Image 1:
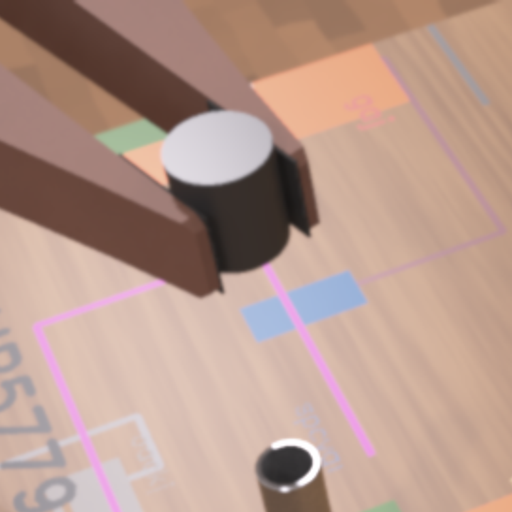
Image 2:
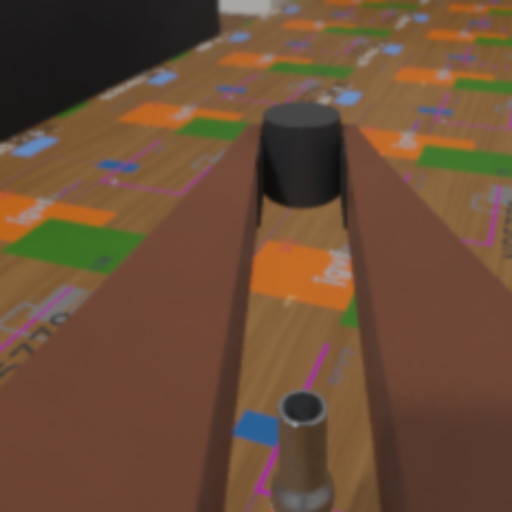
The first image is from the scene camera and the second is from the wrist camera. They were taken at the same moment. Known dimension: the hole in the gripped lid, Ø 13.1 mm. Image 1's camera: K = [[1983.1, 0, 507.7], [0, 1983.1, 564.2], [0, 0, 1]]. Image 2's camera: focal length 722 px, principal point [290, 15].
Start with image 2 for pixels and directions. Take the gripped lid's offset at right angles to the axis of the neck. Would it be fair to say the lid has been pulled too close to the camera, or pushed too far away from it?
pushed

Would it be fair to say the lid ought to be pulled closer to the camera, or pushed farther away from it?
pulled

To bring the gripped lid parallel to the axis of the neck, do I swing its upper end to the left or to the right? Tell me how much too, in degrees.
0 deg

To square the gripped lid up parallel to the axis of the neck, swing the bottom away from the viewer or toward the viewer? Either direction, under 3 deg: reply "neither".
neither
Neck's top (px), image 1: [287, 464]
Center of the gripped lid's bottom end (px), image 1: [237, 238]
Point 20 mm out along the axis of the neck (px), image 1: [268, 382]
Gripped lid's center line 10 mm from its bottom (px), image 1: [225, 187]
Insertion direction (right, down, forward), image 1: [0.07, 0.62, 0.78]
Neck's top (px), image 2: [302, 406]
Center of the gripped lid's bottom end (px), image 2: [301, 192]
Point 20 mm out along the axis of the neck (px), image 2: [302, 327]
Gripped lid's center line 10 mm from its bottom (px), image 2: [301, 147]
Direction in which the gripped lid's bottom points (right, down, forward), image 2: [0.00, 0.98, 0.20]
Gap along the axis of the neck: 51.7 mm
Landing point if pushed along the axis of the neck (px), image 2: [302, 404]
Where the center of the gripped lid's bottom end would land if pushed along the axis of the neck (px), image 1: [290, 466]
